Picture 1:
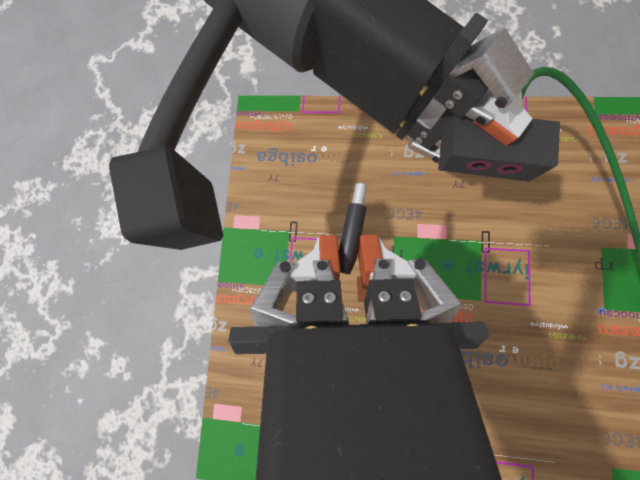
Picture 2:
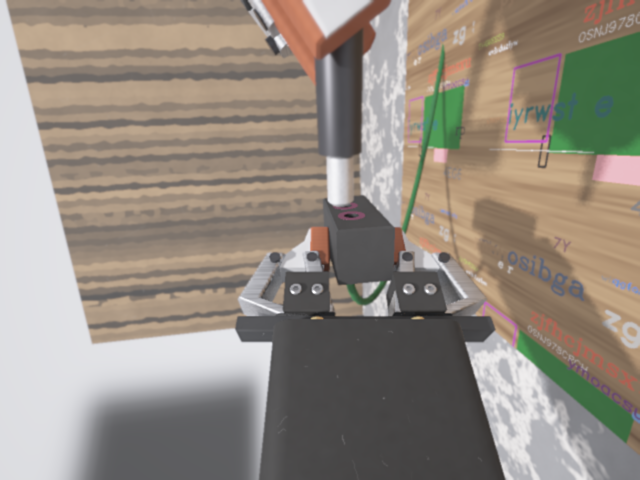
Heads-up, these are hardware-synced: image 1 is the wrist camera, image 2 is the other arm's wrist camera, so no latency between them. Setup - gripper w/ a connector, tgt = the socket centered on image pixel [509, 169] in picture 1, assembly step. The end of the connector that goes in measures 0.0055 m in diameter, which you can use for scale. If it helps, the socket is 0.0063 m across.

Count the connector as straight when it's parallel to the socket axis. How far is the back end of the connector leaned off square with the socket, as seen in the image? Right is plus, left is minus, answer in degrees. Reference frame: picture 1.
-3°

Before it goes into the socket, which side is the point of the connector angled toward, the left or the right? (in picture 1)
It's angled toward the right.

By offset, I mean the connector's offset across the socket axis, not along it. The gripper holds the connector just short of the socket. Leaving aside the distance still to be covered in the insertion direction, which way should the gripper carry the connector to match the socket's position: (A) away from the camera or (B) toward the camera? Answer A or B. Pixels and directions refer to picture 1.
A
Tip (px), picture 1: (361,183)
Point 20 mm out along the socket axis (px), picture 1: (506,207)
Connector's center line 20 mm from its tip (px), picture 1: (353,224)
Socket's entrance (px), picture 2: (345,205)
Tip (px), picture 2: (340,203)
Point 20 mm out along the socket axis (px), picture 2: (344,161)
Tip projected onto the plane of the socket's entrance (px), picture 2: (343,289)
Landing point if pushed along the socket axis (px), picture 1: (368,140)

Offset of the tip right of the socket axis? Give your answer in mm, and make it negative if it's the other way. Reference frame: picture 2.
-1.4

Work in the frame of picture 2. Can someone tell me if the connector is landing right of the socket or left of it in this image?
It's landing left of it.

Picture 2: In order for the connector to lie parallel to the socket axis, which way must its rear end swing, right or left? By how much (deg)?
1° left
